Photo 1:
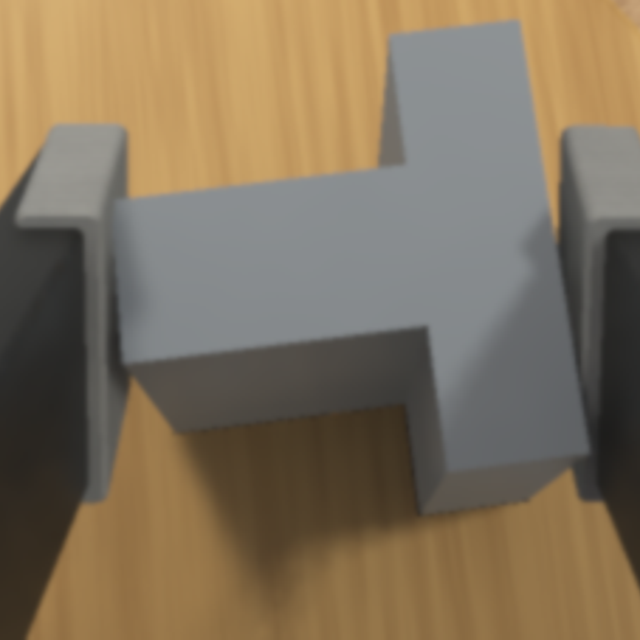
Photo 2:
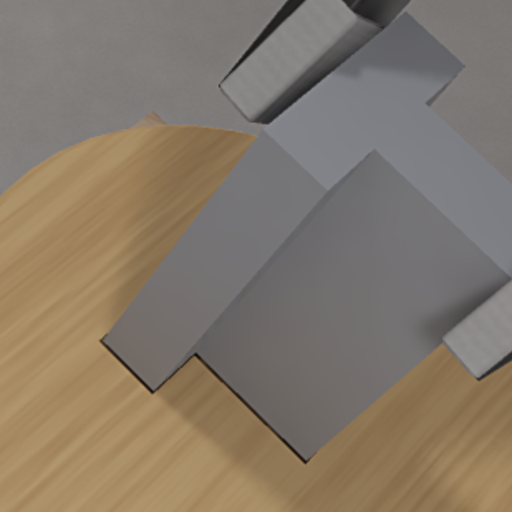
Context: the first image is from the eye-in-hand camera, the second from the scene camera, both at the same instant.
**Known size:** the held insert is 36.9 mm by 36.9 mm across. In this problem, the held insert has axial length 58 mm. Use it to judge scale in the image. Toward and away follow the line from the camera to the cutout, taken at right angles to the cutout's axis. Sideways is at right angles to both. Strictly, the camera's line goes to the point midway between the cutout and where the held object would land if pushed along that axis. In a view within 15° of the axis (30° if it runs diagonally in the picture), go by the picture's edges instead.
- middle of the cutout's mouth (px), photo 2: (246, 360)
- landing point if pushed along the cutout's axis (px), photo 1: (336, 348)
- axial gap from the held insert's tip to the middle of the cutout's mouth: 0.2 mm
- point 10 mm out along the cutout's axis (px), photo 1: (336, 333)
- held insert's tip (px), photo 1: (336, 348)
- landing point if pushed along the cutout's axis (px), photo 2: (247, 359)
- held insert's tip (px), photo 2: (248, 358)
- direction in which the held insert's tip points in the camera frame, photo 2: [-0.31, 0.45, 0.83]
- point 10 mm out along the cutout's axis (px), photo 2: (274, 331)
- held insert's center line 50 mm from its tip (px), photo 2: (406, 192)
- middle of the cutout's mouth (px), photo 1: (336, 346)
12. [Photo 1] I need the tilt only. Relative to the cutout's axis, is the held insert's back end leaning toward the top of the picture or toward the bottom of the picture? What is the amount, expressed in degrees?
up, 0.2°
